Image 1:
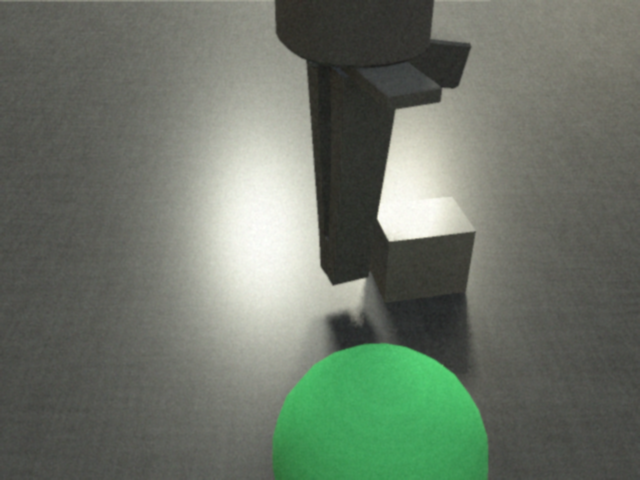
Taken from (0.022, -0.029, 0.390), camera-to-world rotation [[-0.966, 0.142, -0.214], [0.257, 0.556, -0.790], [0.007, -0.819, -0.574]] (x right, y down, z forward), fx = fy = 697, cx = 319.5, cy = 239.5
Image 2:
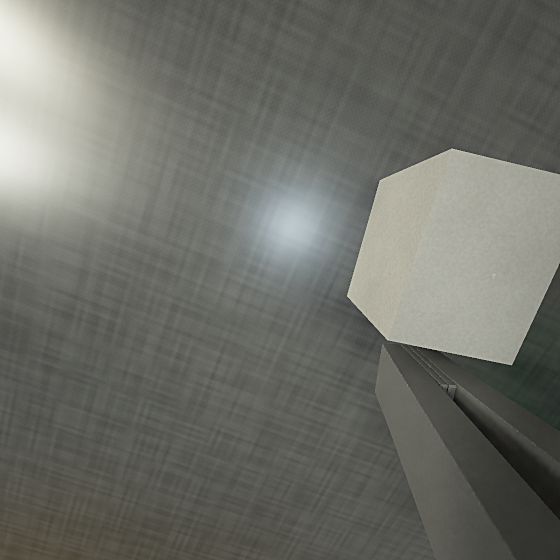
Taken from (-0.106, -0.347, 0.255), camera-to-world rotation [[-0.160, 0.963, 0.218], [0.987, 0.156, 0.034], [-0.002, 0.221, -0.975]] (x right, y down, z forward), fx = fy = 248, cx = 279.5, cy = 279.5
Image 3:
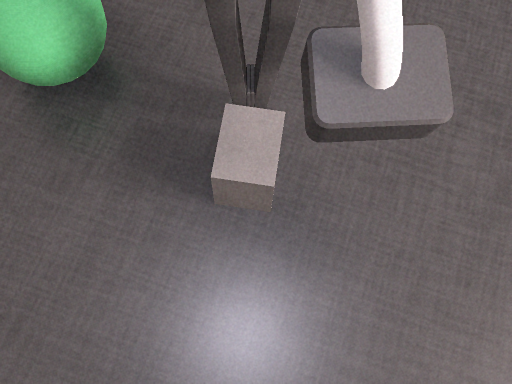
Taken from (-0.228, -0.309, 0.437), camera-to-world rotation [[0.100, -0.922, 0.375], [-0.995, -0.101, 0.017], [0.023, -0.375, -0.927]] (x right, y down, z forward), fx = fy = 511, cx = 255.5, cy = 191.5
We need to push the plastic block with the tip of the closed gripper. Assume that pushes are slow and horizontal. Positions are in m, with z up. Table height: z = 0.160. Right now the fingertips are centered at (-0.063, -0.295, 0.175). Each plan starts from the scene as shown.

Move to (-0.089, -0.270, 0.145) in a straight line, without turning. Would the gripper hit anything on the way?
Yes

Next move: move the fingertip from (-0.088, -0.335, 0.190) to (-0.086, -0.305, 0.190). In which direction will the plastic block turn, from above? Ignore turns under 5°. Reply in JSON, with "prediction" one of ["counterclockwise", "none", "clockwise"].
{"prediction": "counterclockwise"}

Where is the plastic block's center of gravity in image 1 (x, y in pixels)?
(418, 248)

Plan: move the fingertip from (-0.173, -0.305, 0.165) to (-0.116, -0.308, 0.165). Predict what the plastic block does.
It slides, and turns counterclockwise by about 10° (seen from above).
